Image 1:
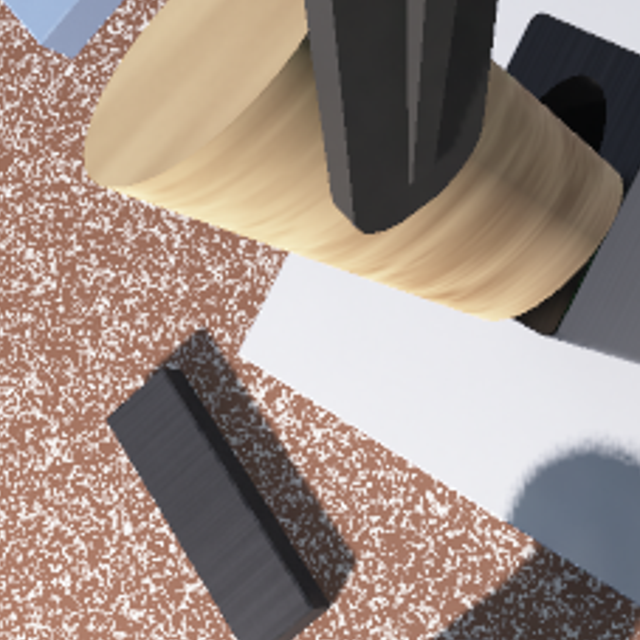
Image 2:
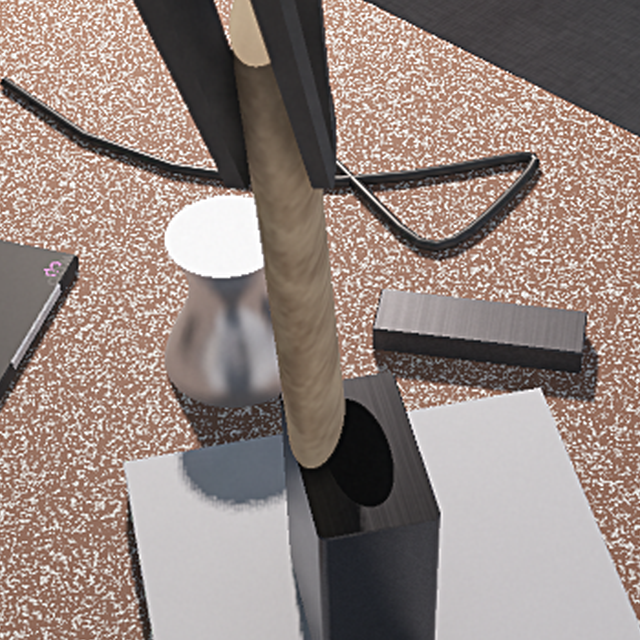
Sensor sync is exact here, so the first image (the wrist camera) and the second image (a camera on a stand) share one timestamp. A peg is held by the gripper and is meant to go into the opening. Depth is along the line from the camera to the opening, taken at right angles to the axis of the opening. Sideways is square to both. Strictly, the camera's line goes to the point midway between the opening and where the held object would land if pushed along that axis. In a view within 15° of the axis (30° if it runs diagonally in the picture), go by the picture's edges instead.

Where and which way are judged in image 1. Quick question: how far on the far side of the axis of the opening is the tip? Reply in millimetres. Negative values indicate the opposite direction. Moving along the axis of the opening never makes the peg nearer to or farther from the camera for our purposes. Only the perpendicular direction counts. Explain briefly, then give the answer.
Image 1: tip at (546, 243), opening at (543, 170)
Image 2: tip at (316, 414), opening at (357, 451)
Let g be the gap along the axis, d the offset away from image 1's camera, and s the offset downward in image 1
s ≈ 10.3 mm
In image 1 it looks -6.6 mm out along the axis: 0.37 g + 0.93 d - 0.05 s = -6.6
In image 2 it looks 9.0 mm out along the axis: 0.65 g + 0.15 d + 0.75 s = 9.0
Solving: g = 3.8 mm, d = -8.1 mm
Answer: -8.1
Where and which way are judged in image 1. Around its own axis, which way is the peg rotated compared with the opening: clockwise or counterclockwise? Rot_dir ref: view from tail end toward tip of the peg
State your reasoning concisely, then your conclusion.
Across its tip, its midline runs from (479, 313) to (615, 173)
Matched to the opening, that would run from (501, 330) to (591, 157)
So it's rolled about 17° clockwise
Answer: Clockwise
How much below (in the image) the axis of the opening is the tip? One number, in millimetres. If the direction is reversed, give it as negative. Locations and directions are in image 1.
+10.3
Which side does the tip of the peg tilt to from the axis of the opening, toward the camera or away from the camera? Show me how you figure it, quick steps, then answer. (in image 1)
If it were straight, the peg would be seen about 20° from end-on
It's seen about 17° from end-on
Its tail end leans 20 - 17 = 3° toward the camera, so its tip points away from the camera
Answer: Away
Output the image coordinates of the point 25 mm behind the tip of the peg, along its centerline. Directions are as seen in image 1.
(504, 219)
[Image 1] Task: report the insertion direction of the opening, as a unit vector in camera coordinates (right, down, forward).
[0.41, 0.21, 0.89]
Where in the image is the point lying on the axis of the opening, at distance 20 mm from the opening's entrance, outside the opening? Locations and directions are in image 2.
(356, 395)
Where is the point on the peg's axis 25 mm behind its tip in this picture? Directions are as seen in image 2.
(307, 346)
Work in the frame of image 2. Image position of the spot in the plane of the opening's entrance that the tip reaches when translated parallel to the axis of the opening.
(316, 424)
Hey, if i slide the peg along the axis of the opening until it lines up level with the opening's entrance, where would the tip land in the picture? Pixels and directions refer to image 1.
(553, 247)
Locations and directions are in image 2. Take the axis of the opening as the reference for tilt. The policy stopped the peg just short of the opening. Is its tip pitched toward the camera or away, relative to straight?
Its tip is pitched away from the camera.
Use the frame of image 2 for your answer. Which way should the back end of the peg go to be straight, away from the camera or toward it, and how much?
Away from the camera, 2 degrees.
